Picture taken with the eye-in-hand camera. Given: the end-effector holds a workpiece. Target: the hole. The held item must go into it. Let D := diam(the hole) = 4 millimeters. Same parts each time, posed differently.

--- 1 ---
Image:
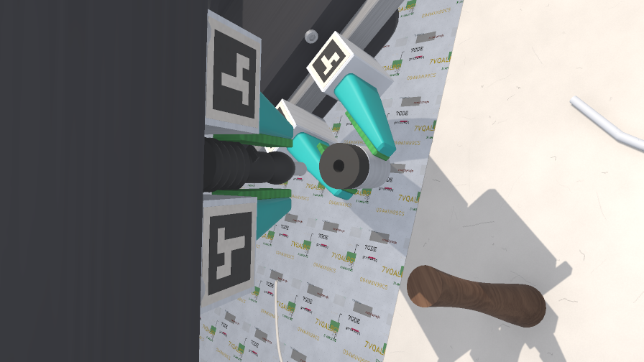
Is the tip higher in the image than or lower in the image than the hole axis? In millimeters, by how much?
1.4 mm lower
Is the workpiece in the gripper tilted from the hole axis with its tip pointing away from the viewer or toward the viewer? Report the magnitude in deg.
0°
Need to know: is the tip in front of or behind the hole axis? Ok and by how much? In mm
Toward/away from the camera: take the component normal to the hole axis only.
0.1 mm behind
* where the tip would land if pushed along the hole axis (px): [338, 170]
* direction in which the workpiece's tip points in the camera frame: [0.52, 0.00, 0.85]

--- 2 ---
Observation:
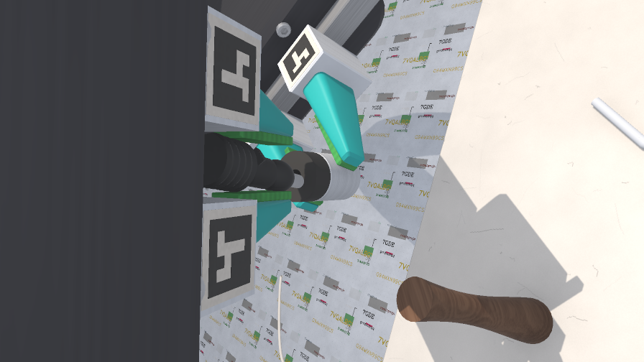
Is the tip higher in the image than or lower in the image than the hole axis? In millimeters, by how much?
1.4 mm lower
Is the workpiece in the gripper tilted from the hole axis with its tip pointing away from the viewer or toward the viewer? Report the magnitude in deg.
8° away
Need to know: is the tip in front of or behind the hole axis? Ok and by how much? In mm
2.2 mm in front
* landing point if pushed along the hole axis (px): [301, 181]
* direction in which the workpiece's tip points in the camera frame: [0.45, 0.12, 0.89]
